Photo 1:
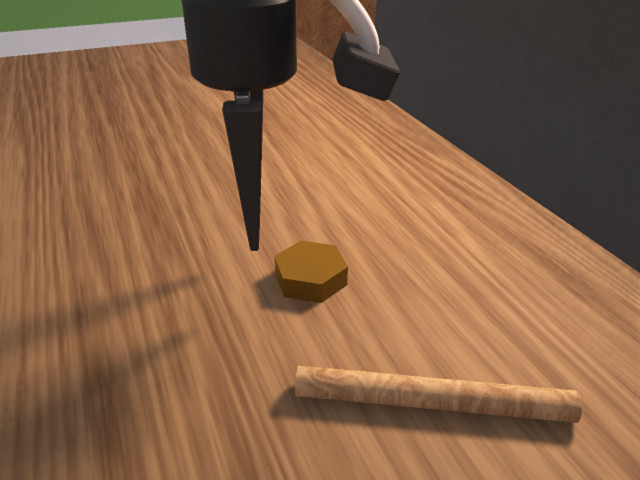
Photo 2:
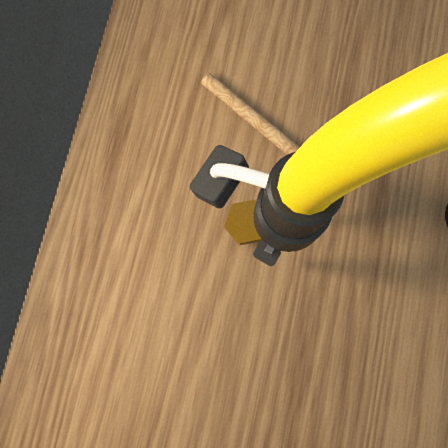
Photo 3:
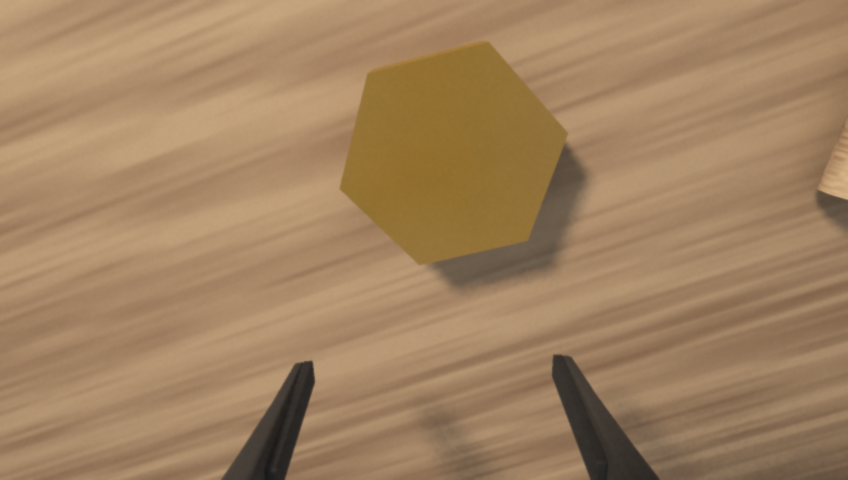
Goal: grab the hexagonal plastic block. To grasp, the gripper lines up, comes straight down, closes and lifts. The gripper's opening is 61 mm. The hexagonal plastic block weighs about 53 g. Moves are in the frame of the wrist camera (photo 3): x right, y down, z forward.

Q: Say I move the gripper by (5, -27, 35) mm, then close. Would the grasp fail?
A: Yes
